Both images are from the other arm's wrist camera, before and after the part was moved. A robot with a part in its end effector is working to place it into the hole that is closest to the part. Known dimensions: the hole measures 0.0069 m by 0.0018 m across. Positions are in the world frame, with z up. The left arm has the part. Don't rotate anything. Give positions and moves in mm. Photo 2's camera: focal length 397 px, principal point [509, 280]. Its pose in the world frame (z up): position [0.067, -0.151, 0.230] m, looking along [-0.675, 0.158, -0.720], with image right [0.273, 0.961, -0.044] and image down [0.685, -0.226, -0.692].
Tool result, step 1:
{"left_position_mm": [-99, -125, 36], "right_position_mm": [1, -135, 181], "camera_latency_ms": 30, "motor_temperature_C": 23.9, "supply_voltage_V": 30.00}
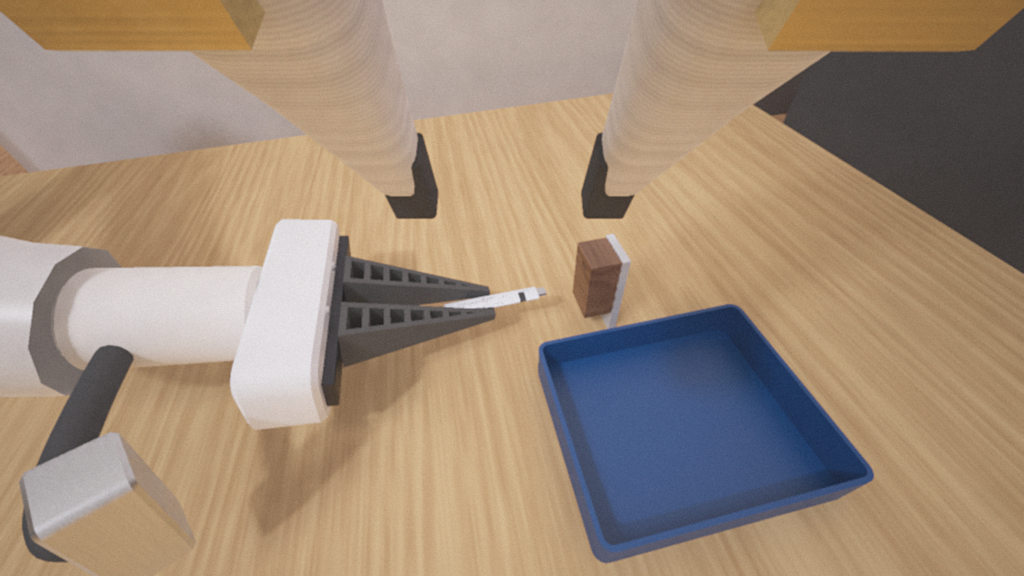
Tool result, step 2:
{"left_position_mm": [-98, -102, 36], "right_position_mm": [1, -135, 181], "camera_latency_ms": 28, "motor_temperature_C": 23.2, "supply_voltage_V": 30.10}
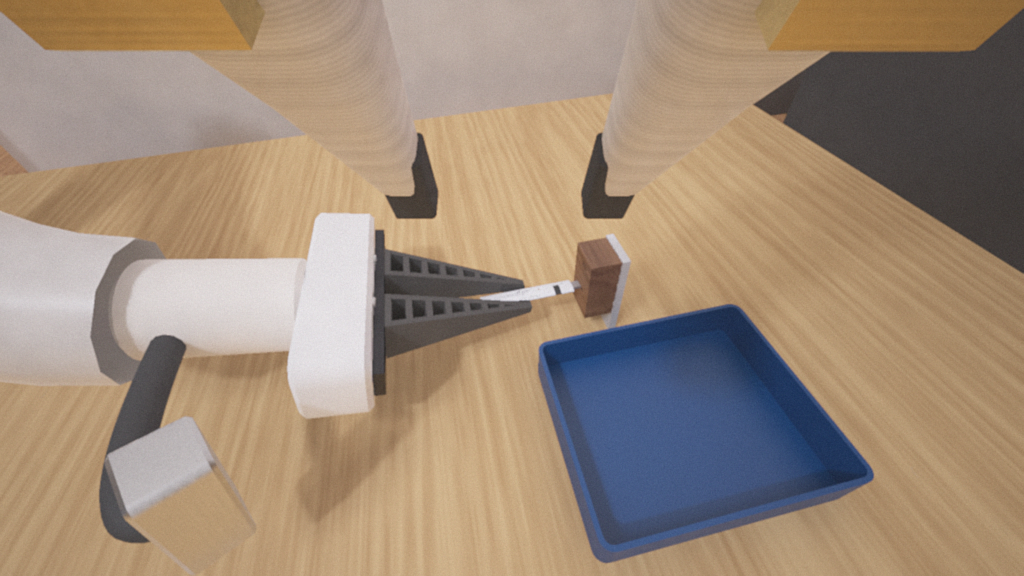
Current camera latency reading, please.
28 ms

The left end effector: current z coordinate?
36

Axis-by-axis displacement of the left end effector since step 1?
[1, 23, 0]

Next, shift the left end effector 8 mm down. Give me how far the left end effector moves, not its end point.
[0, 0, -8]
